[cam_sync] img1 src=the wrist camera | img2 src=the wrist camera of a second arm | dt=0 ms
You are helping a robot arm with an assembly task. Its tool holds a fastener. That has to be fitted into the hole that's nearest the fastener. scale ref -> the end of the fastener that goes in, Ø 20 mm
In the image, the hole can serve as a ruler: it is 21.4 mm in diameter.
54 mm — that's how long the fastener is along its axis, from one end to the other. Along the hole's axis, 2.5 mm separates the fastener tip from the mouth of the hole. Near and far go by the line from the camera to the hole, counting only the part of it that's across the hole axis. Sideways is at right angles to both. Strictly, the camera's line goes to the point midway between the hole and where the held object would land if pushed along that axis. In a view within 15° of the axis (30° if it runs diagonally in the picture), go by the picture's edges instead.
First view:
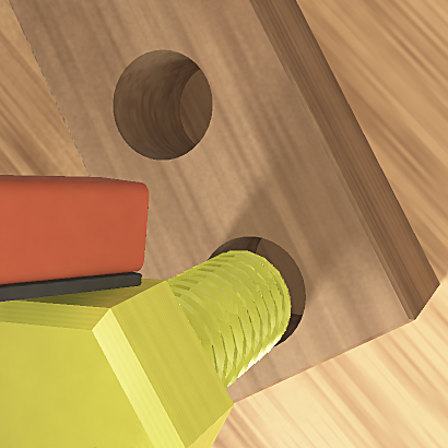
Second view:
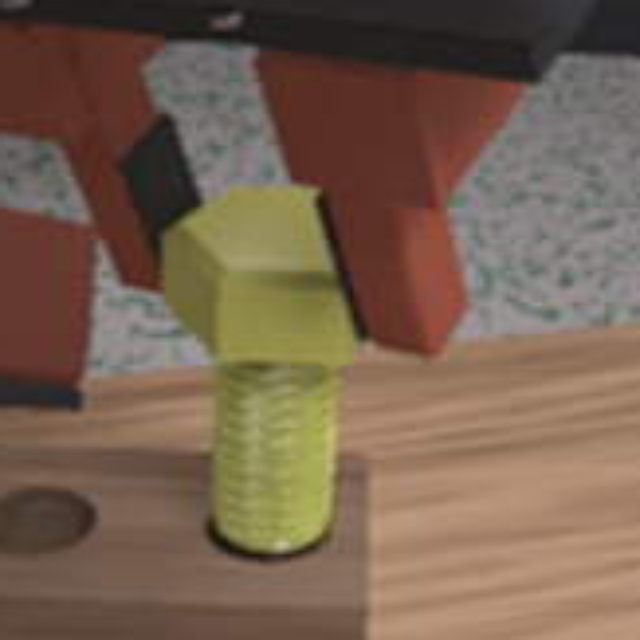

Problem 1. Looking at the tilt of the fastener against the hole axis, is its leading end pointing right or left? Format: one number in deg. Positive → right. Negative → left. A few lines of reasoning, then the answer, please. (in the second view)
Leading end at (270,517)
50 mm back along its center line: (283,252)
If it were straight, that would be at (270,240)
The difference has a component of 13.0 px right
At about 6.62 px/mm, that's 13.0 / 6.62 = 2.0 mm
Its tail end leans asin(2.0 / 50) = 2° that way, so its leading end points left
Answer: -2
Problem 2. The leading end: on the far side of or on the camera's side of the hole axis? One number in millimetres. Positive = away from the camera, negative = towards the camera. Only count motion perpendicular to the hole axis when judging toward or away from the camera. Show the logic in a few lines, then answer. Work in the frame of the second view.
The second view: leading end at (270,517), hole at (267,527)
The first view: leading end at (243,301), hole at (251,293)
Let g be the gap along the axis, d the offset away from the second view's camera, and s the offset to the right in the second view
s ≈ 0.6 mm
In the second view it looks 1.6 mm out along the axis: 0.84 g + 0.55 d = 1.6
In the first view it looks 1.9 mm out along the axis: 0.42 g - 0.91 d - 0.02 s = 1.9
Solving: g = 2.5 mm, d = -0.9 mm
Answer: -0.9
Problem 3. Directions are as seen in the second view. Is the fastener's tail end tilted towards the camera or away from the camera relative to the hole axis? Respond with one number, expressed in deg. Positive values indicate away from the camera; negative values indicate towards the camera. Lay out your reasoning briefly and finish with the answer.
Leading end at (270,517)
50 mm back along its center line: (283,252)
If it were straight, that would be at (270,240)
The difference has a component of 11.1 px towards the camera
At about 2.52 px/mm, that's 11.1 / 2.52 = 4.4 mm
Its tail end leans asin(4.4 / 50) = 5° that way, so its leading end points away from the camera
Answer: -5
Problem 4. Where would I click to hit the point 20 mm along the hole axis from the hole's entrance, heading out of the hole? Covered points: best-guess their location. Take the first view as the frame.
(205,319)
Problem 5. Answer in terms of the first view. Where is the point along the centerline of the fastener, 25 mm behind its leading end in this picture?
(172,349)
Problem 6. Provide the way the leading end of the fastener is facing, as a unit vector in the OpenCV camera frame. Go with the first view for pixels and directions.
[0.32, -0.09, 0.94]
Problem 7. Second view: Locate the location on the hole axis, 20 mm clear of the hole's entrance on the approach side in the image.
(266,424)
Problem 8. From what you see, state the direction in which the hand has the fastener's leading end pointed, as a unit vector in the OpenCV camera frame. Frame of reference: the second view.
[-0.10, 0.82, 0.56]
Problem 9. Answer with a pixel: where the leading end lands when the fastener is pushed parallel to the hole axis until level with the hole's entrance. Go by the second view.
(270,530)
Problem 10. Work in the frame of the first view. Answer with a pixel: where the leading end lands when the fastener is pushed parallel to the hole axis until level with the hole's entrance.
(249,298)
